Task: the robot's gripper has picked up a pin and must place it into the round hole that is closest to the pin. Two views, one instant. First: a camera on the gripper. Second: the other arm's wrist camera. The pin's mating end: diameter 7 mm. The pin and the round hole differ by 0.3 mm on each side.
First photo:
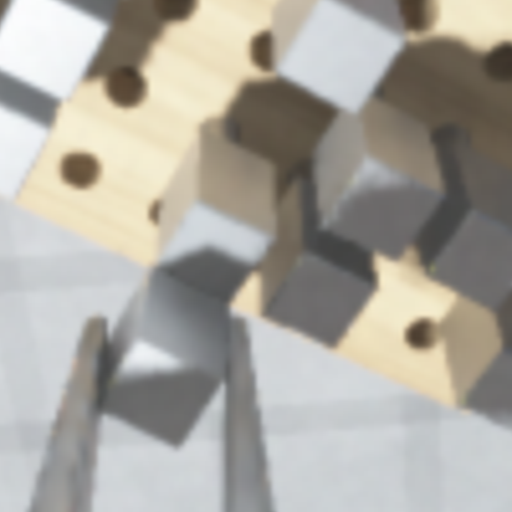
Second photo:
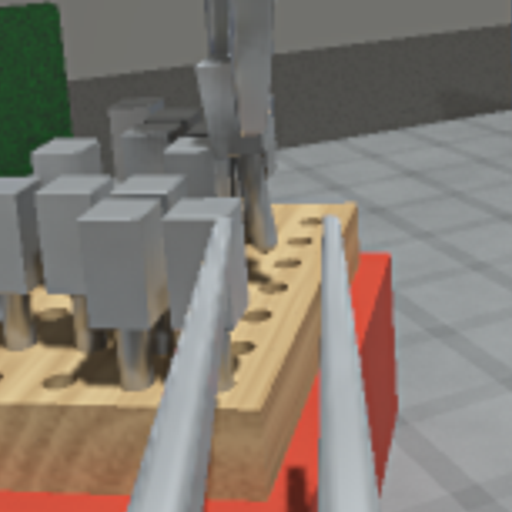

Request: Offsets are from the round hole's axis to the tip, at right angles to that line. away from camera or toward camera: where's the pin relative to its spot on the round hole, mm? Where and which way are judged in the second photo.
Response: away from camera, 2.1 mm

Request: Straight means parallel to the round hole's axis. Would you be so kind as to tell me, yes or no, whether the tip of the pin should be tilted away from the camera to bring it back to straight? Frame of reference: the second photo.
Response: No

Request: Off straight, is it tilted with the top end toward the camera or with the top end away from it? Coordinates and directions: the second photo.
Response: Top toward

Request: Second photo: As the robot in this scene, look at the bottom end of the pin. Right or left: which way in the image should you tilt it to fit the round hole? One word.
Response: left

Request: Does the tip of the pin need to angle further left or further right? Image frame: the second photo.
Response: Further left

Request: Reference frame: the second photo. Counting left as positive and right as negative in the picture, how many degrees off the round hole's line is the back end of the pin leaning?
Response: 7°
